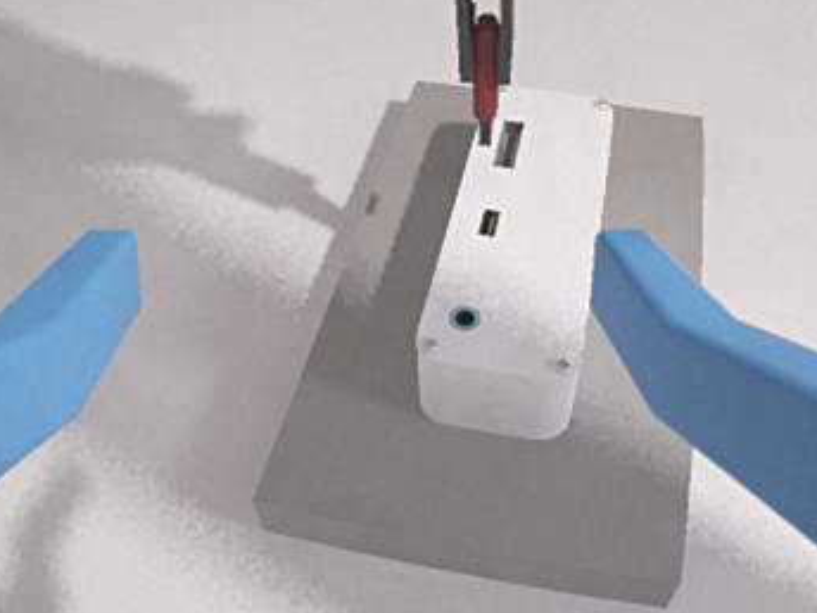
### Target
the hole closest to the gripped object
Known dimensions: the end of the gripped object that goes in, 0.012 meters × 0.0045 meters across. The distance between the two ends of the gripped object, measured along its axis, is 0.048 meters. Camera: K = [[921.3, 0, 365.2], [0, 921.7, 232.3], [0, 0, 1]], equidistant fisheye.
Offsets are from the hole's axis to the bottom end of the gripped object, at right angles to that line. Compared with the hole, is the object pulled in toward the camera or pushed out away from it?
Pushed out
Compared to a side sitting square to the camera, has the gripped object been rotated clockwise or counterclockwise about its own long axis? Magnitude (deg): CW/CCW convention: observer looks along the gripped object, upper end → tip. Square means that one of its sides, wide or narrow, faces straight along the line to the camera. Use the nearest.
clockwise, 4.2°
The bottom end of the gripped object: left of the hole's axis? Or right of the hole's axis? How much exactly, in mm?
left, 2.1 mm
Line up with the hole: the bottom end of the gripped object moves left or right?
right
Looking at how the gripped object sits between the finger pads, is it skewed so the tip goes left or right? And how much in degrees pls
left, 0.7°
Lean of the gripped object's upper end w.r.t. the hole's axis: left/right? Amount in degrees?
0.0°
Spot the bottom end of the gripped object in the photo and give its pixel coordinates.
[485, 136]
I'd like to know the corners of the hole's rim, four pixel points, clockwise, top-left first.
[485, 210], [498, 212], [493, 235], [479, 233]
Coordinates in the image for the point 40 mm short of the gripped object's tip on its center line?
[486, 41]
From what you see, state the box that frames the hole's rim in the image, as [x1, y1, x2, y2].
[479, 210, 498, 235]
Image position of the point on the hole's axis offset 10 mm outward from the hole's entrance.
[489, 203]
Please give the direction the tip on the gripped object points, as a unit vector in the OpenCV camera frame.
[0.07, 0.70, 0.71]
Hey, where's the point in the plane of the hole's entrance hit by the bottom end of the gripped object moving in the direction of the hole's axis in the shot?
[484, 199]
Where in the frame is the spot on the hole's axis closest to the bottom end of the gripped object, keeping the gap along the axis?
[491, 159]
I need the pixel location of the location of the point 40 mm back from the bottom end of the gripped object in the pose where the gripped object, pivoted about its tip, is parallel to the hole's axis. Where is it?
[486, 41]
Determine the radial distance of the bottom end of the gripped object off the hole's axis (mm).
12.6 mm
